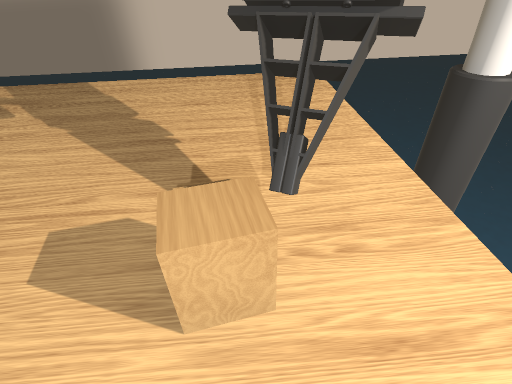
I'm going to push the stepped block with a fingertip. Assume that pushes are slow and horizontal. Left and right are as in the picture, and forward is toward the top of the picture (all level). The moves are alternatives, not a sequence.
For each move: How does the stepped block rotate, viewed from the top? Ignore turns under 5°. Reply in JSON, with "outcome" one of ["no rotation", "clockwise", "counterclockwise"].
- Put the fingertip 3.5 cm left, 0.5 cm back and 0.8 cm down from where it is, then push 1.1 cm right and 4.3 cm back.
{"outcome": "clockwise"}
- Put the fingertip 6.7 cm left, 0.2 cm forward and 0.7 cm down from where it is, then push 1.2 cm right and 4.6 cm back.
{"outcome": "counterclockwise"}
